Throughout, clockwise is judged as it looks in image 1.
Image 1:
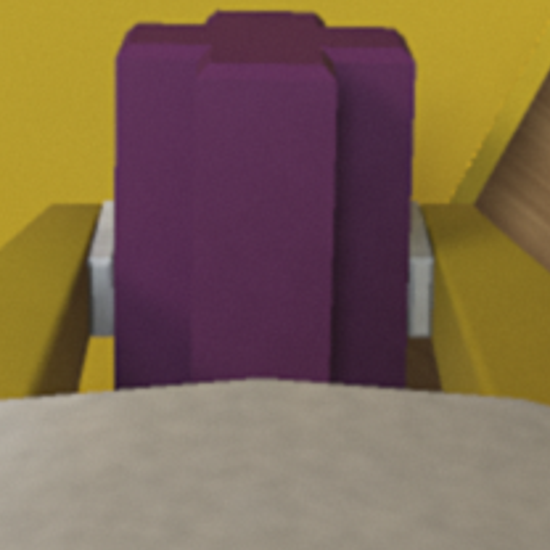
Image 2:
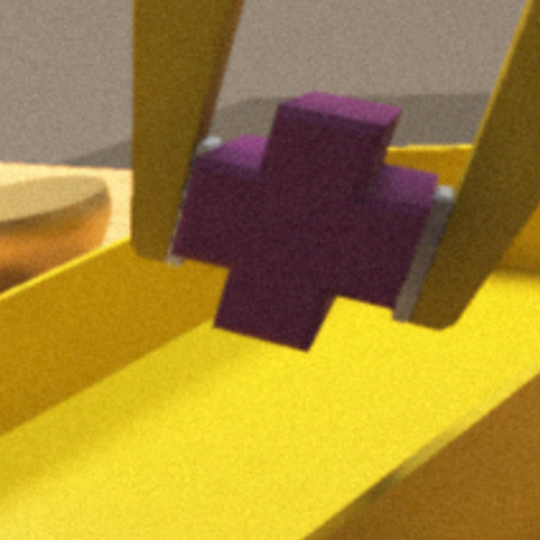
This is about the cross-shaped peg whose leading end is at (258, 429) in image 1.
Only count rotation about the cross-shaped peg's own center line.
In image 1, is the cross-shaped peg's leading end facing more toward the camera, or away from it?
Away
